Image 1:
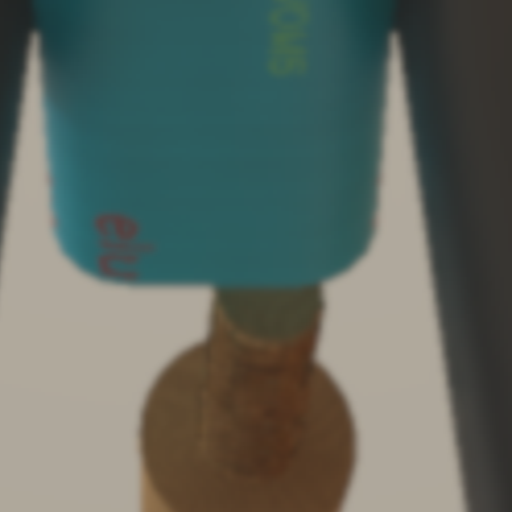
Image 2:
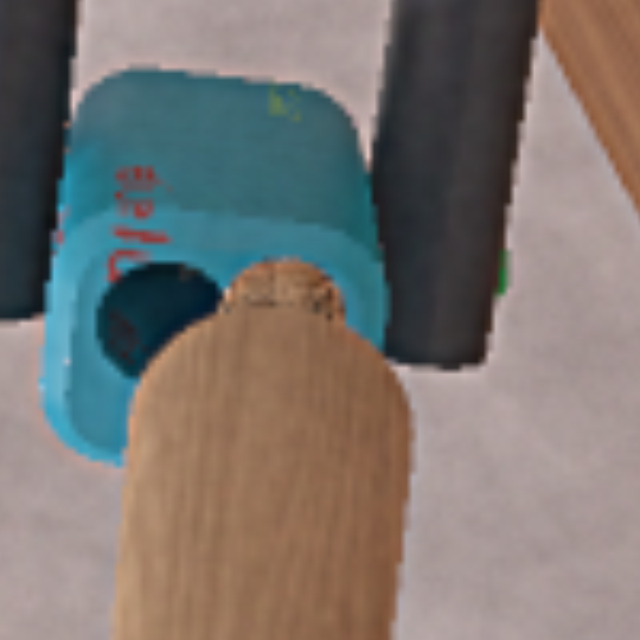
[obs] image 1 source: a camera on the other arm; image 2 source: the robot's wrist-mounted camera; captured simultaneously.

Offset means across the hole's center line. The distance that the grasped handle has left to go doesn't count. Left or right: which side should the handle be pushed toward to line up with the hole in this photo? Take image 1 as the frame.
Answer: left
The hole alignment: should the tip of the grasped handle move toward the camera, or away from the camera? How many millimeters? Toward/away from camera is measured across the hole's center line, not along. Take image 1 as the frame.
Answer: Away, 5 mm
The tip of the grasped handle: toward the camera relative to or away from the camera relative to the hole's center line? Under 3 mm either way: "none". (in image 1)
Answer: Toward
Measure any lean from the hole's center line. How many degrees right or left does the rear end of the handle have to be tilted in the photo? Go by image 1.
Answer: 4° right.
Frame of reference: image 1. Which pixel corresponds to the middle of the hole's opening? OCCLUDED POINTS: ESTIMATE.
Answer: (165, 206)
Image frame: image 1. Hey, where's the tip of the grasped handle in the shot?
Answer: (269, 292)
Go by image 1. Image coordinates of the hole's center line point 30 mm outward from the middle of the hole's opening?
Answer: (170, 403)
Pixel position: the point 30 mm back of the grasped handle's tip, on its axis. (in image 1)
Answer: (242, 478)
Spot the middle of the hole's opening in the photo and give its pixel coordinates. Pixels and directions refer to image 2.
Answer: (164, 324)
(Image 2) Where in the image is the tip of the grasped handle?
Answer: (283, 312)
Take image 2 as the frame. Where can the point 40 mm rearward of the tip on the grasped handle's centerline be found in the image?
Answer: (259, 557)
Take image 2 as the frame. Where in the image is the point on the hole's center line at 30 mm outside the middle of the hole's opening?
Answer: (160, 494)
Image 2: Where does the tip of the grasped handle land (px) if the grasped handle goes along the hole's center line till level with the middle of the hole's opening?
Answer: (280, 285)
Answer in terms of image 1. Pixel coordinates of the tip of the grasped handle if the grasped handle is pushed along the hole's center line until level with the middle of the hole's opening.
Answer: (270, 252)
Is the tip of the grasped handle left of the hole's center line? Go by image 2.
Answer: No
